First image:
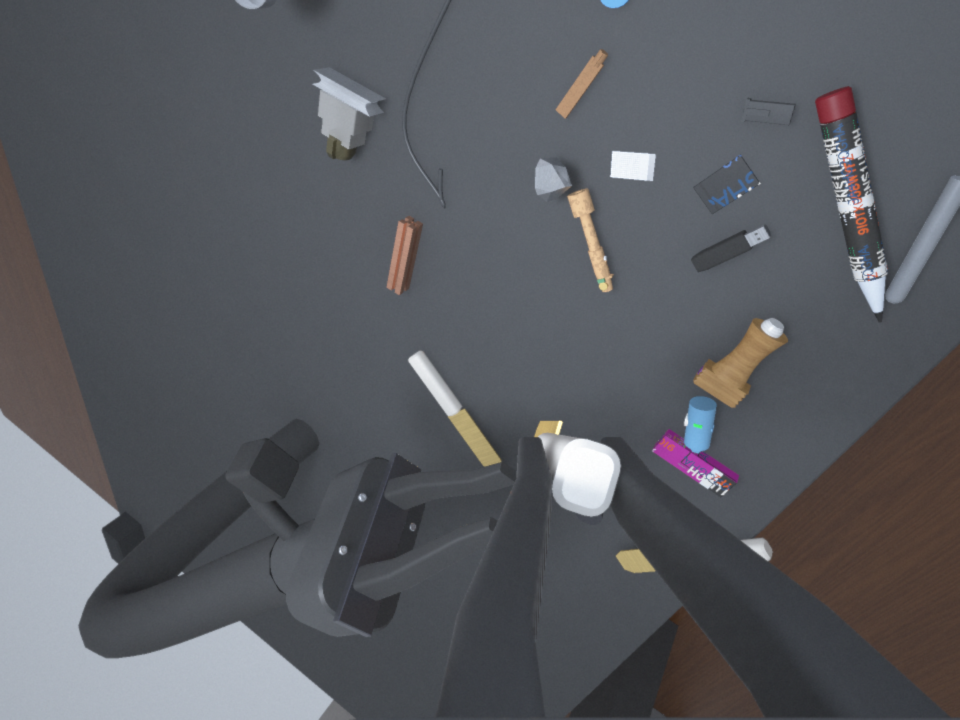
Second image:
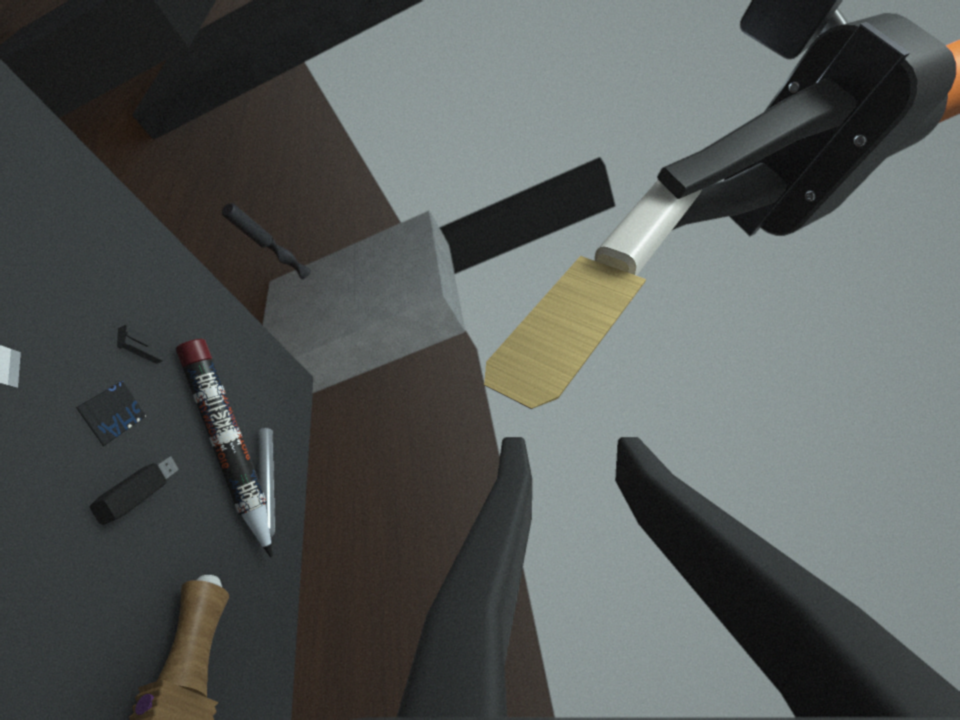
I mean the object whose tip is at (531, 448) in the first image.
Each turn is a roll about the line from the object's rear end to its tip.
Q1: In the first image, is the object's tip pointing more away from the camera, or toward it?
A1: away

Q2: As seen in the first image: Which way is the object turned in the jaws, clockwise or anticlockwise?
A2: clockwise

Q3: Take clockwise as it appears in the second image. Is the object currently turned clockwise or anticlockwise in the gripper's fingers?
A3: anticlockwise
